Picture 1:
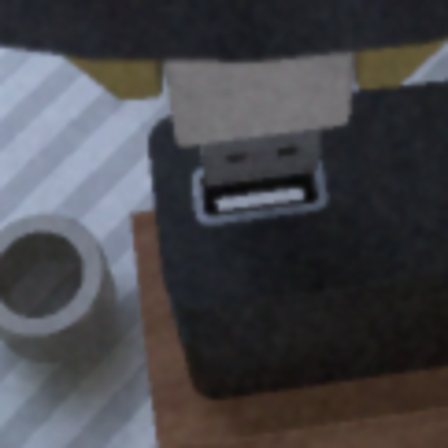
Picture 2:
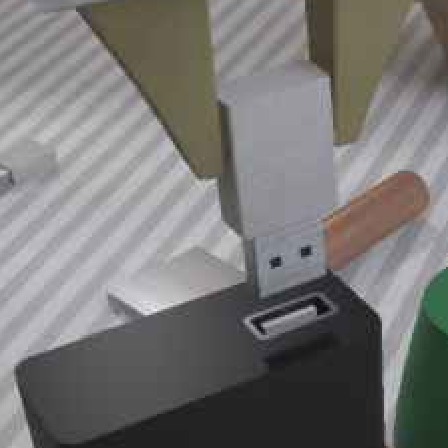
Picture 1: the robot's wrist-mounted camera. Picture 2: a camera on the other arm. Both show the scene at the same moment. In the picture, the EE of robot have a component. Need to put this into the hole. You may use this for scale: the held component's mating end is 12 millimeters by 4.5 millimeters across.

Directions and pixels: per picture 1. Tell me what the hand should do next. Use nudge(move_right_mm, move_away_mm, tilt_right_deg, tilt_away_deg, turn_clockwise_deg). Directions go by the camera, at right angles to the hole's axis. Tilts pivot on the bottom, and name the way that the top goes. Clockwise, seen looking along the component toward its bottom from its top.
nudge(-0.2, 0.0, -1, 0, 0)
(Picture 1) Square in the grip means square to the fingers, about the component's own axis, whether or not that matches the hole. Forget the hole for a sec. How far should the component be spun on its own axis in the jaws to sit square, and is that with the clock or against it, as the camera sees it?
6 degrees with the clock
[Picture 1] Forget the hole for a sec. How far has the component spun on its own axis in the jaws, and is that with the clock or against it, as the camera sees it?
6 degrees against the clock
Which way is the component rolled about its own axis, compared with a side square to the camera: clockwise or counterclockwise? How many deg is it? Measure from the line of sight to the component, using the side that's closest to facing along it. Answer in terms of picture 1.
7 degrees counterclockwise
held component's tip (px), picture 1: (259, 161)
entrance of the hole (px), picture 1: (259, 188)
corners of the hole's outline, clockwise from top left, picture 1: (199, 175), (312, 160), (319, 202), (205, 217)
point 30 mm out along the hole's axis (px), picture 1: (251, 41)
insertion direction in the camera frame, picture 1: [-0.05, 0.28, 0.96]
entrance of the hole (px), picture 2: (291, 315)
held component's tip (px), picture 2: (287, 281)
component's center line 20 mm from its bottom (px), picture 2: (276, 168)
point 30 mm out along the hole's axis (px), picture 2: (277, 147)
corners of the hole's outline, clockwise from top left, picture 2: (248, 320), (317, 295), (333, 310), (263, 336)
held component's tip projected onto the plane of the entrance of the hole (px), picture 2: (290, 316)
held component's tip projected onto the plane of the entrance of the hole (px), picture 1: (261, 188)
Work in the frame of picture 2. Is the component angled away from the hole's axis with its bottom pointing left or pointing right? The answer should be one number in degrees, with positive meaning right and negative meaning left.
1
